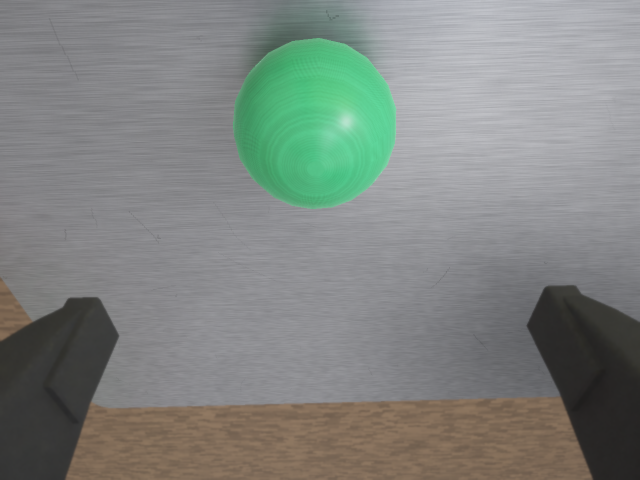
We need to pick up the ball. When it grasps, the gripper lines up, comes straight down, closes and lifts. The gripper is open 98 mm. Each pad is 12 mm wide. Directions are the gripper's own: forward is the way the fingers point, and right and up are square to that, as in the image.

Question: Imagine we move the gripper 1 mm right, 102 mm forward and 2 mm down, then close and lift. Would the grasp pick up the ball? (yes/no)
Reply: yes

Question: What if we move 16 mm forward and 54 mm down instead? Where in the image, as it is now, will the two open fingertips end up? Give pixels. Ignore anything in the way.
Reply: (181, 381) and (466, 374)

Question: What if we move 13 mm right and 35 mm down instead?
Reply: (197, 394) and (541, 386)

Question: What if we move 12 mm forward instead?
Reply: (129, 278) and (513, 269)

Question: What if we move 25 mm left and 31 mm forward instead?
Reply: (66, 234) and (404, 225)

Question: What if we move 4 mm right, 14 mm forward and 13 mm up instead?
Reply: (129, 234) and (543, 223)

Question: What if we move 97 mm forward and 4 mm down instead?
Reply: (200, 140) and (435, 134)
